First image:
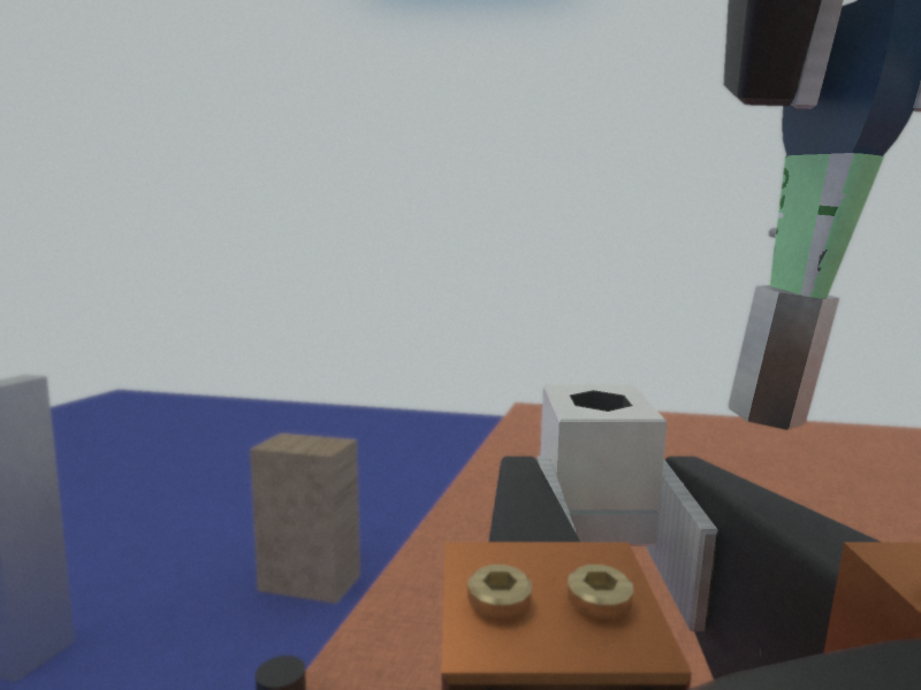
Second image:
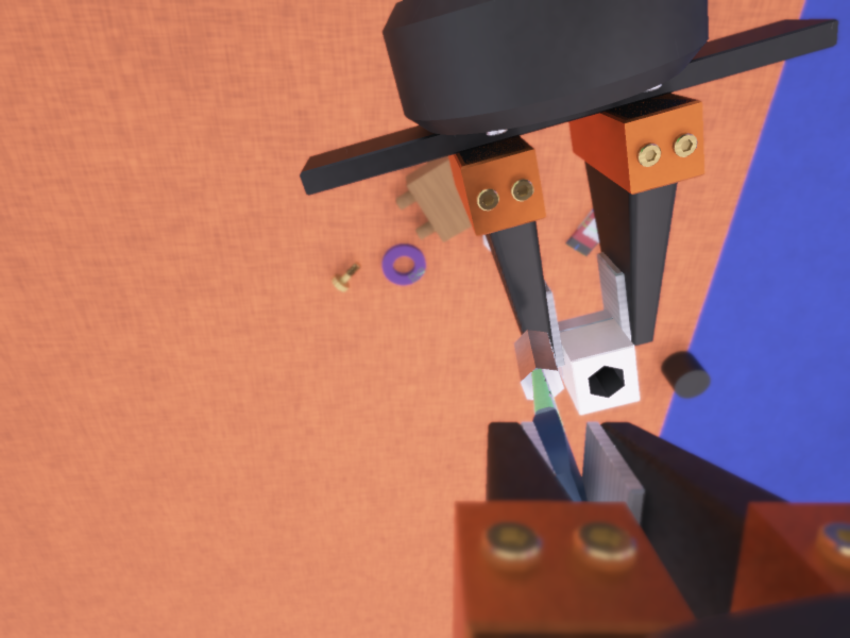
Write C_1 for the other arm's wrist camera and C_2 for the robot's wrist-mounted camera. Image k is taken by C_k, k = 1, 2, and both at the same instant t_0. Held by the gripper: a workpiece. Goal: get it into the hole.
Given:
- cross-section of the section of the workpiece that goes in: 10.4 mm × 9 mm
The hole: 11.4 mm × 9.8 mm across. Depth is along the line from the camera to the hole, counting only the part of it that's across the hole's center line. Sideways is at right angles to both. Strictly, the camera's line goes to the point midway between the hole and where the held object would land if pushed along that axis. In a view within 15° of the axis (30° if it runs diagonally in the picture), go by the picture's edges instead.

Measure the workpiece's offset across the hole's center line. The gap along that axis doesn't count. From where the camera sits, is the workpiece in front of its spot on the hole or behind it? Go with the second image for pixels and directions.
in front

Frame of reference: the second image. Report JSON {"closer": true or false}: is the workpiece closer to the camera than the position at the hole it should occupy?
{"closer": true}

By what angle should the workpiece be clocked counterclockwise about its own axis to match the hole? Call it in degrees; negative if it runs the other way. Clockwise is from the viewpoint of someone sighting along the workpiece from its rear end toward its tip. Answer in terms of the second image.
-7

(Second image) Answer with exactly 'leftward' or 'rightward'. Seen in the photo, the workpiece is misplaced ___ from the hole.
leftward

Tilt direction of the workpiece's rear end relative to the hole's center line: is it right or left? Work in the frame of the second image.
left

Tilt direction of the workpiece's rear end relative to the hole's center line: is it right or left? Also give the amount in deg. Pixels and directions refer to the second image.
left, 6 degrees
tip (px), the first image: (765, 416)
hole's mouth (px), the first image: (600, 400)
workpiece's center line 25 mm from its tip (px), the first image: (809, 243)
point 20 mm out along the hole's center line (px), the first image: (607, 289)
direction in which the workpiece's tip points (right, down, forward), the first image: [-0.10, 0.96, 0.26]
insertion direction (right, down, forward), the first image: [0.00, 0.97, 0.26]
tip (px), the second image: (533, 344)
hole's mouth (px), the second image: (606, 381)
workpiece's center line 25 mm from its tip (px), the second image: (546, 402)
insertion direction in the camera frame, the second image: [-0.05, -0.47, 0.88]
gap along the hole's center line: 5 mm
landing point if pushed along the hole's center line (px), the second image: (529, 335)
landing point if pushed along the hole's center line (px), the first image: (761, 448)

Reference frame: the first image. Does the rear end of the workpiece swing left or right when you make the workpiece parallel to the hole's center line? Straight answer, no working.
left
